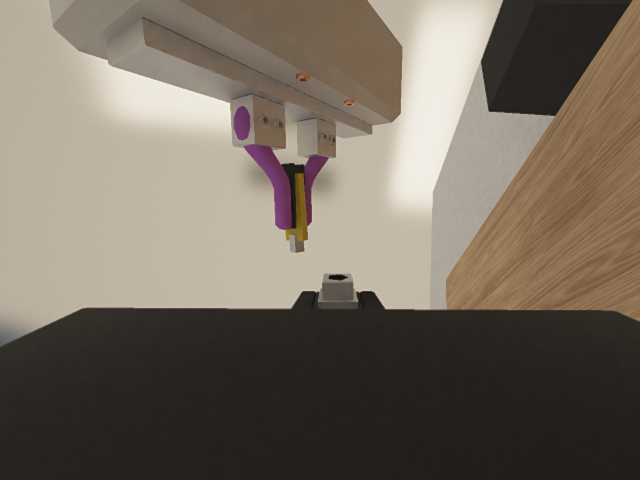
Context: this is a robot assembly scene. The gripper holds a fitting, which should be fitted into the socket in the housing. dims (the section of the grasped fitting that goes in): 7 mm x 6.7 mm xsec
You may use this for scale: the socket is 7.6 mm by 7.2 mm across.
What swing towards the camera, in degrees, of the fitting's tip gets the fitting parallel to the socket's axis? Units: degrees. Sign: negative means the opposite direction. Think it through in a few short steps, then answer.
If it were straight, the fitting would be seen about 78° from end-on
It's seen about 78° from end-on
Its tail end leans 78 - 78 = 0°
Final answer: 0
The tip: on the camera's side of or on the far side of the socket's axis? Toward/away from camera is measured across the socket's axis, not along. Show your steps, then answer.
Tip at [298, 251], socket at [337, 277]
Gap along the axis ≈ 2.4 mm
Pushed straight in, it lands at [298, 256]
Its miss has a component of 21.6 px away from the camera
Scale that way ≈ 0.61 px/mm
Offset = 21.6 / 0.61 = 35.4 mm
Final answer: far side
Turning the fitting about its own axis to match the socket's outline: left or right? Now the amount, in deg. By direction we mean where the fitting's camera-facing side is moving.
Unclear from this view: somewhere between 20° right and 52° right. A closer look or another angle would help.
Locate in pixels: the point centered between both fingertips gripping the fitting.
[294, 227]
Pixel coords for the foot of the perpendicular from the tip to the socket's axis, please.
[337, 270]
